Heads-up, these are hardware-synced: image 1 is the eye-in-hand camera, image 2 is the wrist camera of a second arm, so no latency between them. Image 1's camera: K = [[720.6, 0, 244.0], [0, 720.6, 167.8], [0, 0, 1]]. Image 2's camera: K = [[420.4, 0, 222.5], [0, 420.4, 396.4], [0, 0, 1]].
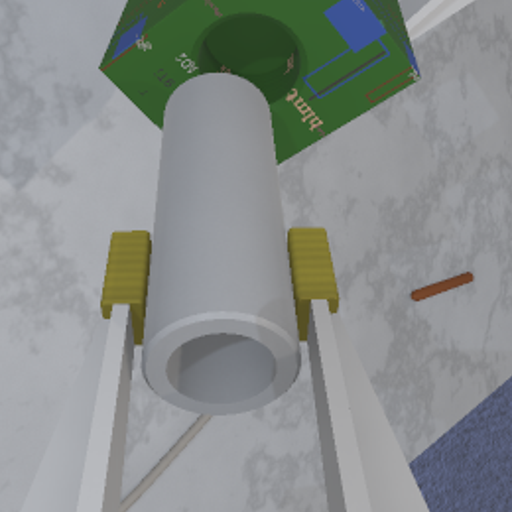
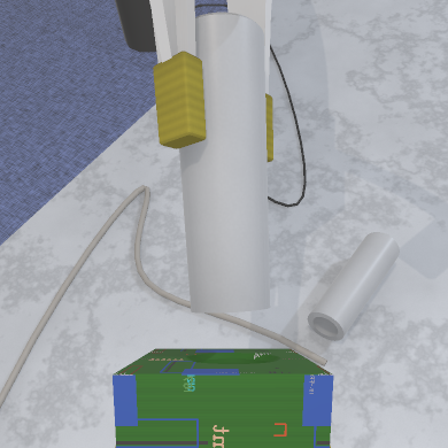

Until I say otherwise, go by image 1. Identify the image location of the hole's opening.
[248, 67]
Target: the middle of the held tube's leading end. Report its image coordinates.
[217, 119]
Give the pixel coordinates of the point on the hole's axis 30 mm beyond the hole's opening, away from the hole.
[243, 130]
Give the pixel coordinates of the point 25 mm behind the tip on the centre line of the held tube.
[218, 179]
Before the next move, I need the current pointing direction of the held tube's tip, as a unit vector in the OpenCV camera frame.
[-0.04, -0.60, 0.80]
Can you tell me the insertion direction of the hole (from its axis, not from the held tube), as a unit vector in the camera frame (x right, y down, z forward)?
[0.05, -0.60, 0.80]
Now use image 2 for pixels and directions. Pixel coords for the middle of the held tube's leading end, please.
[230, 309]
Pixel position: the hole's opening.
[232, 357]
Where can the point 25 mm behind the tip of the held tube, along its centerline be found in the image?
[226, 231]
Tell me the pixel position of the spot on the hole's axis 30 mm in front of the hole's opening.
[233, 262]
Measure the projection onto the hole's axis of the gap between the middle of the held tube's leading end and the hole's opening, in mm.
15.5 mm
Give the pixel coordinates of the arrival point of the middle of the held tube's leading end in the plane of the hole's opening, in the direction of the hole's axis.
[230, 354]
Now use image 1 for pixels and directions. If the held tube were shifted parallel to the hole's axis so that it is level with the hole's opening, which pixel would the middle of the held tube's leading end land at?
[221, 88]
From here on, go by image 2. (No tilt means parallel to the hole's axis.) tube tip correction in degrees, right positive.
-3
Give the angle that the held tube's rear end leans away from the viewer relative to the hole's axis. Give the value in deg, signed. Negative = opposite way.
-4
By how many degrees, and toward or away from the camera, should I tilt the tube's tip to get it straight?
4 degrees, toward the camera.
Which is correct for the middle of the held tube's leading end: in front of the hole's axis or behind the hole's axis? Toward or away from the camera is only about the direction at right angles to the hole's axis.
Behind
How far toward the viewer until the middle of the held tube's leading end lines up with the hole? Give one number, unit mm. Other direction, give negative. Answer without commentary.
9.8
